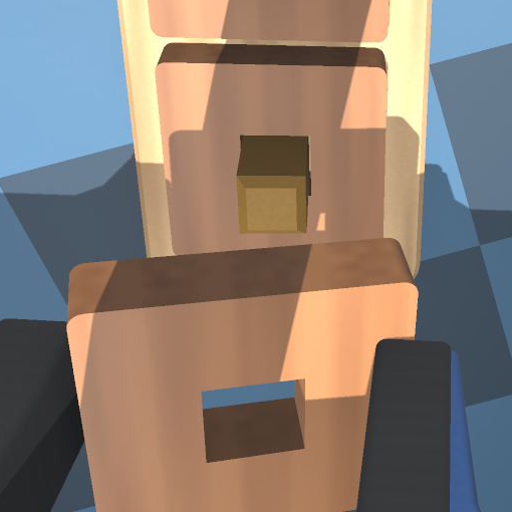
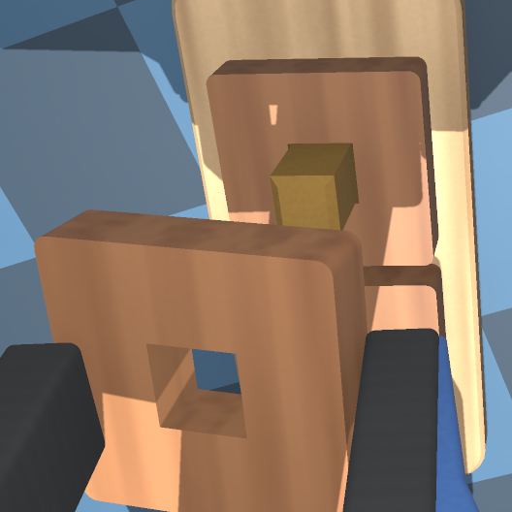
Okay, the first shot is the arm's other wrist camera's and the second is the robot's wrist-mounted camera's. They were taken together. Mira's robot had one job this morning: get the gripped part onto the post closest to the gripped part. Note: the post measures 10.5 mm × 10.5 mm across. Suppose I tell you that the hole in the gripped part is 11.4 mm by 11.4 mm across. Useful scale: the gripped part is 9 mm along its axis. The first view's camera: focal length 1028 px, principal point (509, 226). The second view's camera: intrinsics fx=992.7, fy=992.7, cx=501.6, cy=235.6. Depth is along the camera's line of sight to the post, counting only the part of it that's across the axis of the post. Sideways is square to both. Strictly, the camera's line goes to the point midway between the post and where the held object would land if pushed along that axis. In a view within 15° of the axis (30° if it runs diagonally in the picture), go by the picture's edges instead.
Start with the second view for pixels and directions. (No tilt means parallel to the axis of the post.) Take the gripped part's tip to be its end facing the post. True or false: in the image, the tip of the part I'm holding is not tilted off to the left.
True

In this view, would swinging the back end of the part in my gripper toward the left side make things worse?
Yes

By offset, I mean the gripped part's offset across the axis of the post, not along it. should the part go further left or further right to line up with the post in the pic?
further left

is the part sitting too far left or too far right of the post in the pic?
too far right
